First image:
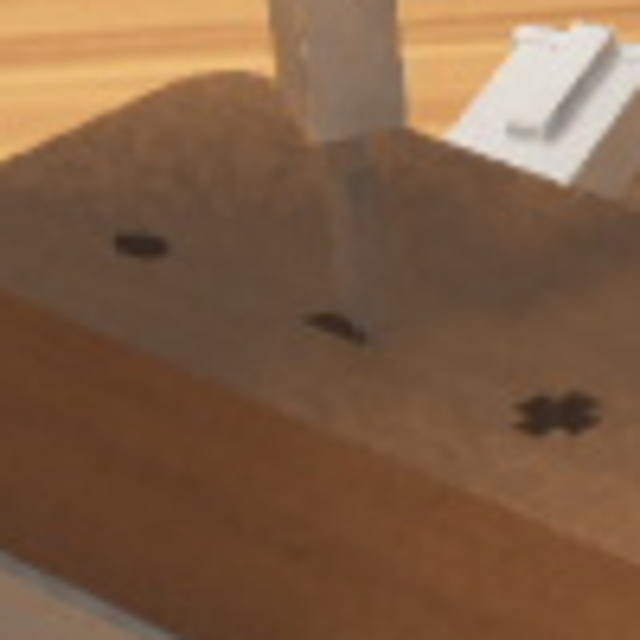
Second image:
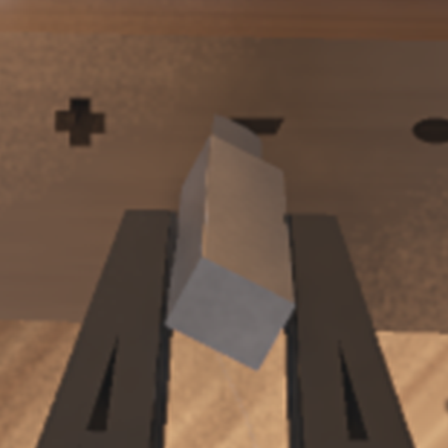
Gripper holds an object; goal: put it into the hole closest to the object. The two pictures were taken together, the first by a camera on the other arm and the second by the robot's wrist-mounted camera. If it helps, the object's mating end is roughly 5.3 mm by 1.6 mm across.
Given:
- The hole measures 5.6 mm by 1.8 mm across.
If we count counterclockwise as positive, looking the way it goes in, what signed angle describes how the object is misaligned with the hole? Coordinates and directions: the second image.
-26.6°
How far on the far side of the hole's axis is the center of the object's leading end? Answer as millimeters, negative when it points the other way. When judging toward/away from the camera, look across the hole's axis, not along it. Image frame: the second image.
-0.1
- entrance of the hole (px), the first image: (339, 326)
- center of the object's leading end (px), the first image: (366, 335)
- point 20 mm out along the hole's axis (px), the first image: (305, 19)
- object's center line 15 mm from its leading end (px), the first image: (341, 105)
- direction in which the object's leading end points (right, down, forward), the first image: [0.11, 0.91, 0.41]
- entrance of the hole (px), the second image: (256, 126)
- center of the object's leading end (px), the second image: (233, 126)
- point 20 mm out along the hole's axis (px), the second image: (260, 203)
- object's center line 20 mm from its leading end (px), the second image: (232, 203)
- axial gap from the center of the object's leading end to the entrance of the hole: 0.2 mm
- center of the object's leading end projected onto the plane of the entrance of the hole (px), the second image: (233, 125)
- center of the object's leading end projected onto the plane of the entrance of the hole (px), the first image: (366, 337)
